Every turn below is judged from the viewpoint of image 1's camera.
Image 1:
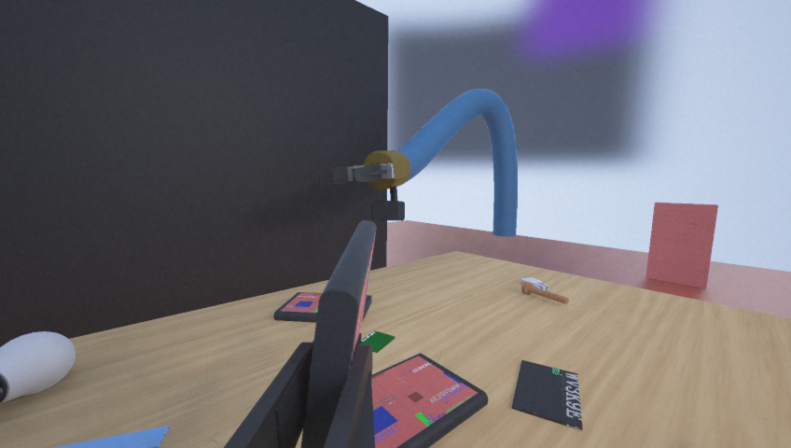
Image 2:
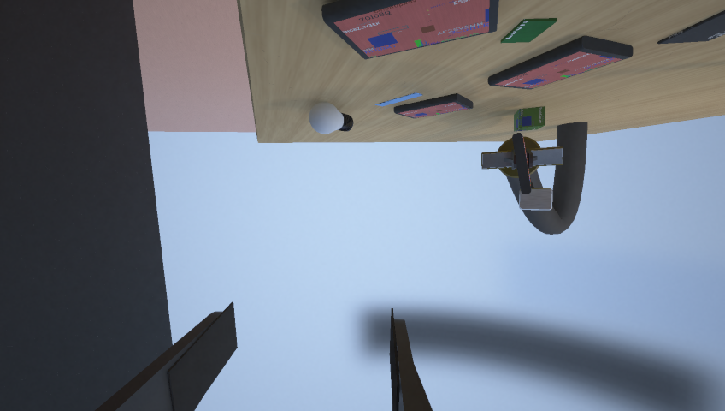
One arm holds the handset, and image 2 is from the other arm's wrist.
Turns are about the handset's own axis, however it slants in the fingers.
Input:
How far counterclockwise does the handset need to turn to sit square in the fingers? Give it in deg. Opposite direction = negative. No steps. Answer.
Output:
8
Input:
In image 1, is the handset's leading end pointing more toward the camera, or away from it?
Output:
Away
